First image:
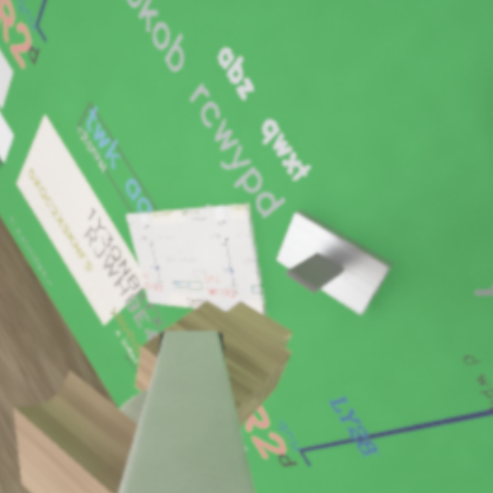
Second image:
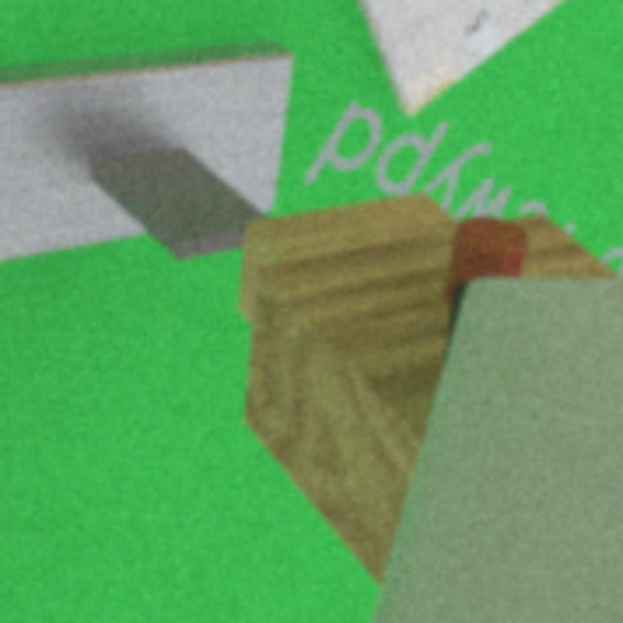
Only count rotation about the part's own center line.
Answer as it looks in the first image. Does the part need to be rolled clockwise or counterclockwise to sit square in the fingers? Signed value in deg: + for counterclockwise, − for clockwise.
12

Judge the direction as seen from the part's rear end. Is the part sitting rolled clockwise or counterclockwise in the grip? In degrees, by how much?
clockwise, 12 deg

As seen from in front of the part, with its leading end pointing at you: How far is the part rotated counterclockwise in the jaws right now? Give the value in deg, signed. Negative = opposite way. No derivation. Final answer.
12

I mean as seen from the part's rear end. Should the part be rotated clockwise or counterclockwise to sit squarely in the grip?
counterclockwise
